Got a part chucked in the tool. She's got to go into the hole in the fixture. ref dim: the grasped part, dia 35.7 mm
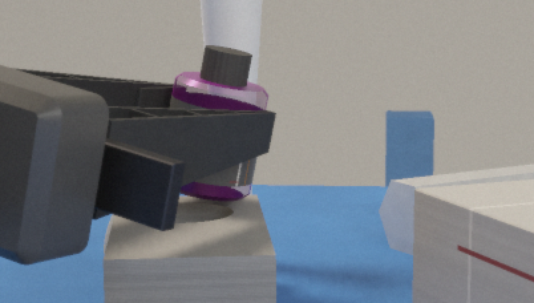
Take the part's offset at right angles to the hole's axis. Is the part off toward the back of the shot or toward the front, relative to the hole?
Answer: Toward the back

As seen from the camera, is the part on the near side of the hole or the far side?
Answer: far

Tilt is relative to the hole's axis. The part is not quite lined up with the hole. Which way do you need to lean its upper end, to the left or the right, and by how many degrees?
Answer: To the left, 11°

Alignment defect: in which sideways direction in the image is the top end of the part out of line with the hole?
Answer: Right

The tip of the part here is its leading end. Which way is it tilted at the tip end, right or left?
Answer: left

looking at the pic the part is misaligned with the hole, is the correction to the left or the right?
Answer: to the left

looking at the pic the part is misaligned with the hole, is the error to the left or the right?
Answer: to the right

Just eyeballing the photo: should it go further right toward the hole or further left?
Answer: It should go further left.

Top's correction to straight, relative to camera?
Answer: 3° away from the camera.

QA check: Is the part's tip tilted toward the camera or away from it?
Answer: The tip is tilted 3° away from the camera.

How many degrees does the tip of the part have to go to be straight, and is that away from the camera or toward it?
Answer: 3°, toward the camera
